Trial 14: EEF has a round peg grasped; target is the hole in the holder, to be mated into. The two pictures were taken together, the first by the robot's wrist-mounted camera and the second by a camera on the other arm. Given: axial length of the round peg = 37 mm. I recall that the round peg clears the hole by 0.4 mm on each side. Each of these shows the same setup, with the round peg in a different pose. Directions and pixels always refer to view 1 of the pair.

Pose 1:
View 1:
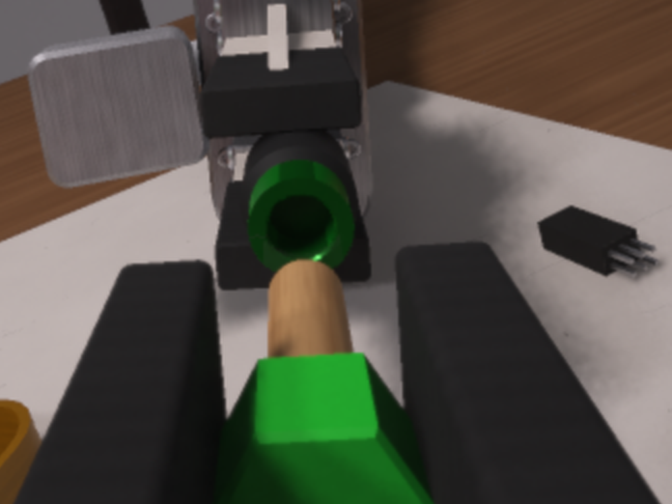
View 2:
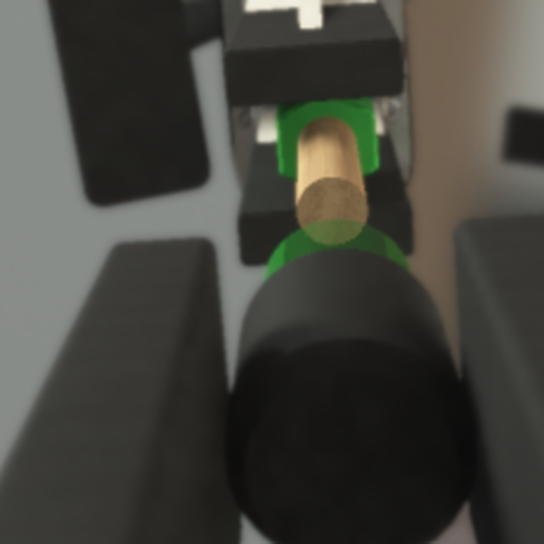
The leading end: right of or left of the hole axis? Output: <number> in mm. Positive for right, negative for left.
0.0
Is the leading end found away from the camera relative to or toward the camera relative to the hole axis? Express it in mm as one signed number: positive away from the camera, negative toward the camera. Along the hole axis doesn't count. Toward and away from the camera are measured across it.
0.0
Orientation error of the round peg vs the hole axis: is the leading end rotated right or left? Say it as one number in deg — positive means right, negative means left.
0.0
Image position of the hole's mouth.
(300, 228)
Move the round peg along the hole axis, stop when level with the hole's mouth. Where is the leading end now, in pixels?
(300, 228)
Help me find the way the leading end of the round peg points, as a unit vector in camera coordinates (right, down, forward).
[0.04, -0.18, 0.98]

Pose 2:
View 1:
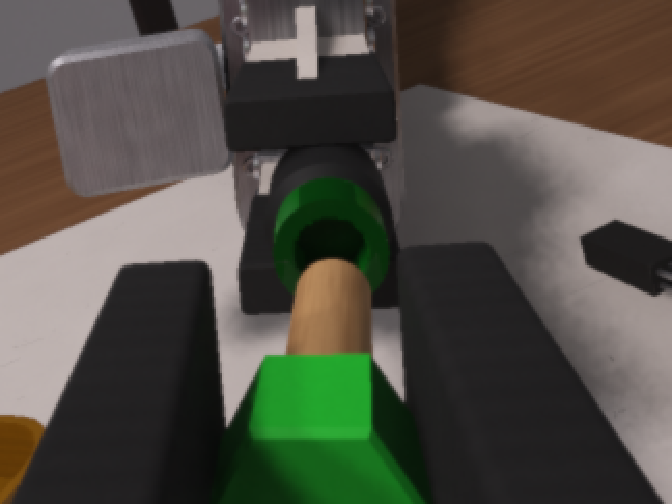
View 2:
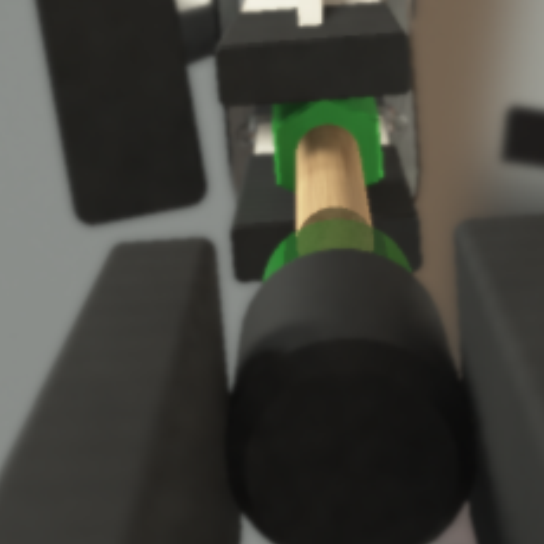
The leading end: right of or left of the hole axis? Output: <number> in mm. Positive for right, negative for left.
0.0
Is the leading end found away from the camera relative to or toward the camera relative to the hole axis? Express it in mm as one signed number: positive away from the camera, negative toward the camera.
+0.1
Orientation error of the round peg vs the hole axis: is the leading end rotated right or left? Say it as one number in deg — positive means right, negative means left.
+3.4
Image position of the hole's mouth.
(330, 254)
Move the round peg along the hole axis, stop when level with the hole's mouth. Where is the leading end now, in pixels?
(330, 255)
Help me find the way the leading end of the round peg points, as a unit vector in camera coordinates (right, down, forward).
[0.13, -0.18, 0.98]

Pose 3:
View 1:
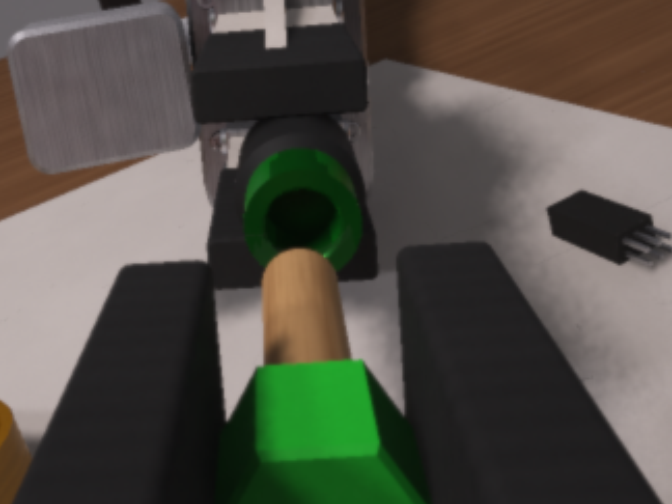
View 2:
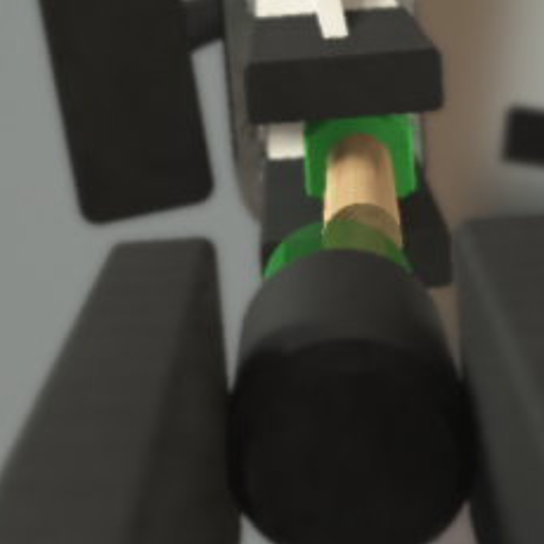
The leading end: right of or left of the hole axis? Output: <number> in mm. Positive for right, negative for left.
-0.9
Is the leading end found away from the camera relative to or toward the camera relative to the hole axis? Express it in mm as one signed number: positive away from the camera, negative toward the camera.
+2.8
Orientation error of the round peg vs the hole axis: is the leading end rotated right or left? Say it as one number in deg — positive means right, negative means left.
-0.5
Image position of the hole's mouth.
(302, 226)
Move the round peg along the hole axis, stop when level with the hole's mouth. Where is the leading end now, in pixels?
(297, 249)
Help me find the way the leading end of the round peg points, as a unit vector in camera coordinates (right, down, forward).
[0.02, -0.24, 0.97]

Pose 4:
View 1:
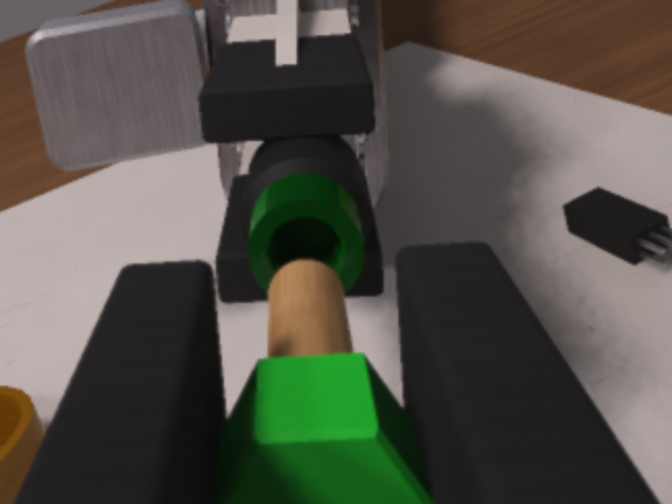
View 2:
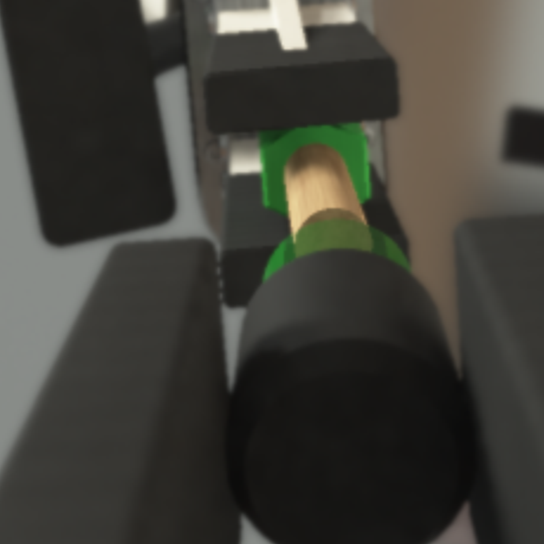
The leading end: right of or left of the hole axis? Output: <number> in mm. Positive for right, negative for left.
-0.1
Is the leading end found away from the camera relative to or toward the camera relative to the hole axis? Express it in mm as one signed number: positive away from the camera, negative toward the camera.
-0.1
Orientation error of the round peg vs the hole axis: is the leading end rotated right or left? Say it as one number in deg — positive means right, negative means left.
-1.5
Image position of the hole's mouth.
(305, 253)
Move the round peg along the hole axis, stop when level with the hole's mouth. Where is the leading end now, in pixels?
(305, 252)
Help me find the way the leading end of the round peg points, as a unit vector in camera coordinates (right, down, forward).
[0.04, -0.18, 0.98]
